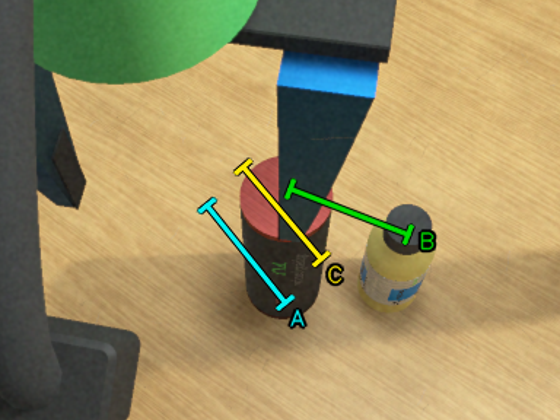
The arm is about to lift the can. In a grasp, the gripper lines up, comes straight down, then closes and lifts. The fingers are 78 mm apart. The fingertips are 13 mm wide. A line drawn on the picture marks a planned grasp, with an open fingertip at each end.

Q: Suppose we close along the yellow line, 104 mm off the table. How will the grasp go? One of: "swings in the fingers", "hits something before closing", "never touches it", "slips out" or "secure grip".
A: secure grip
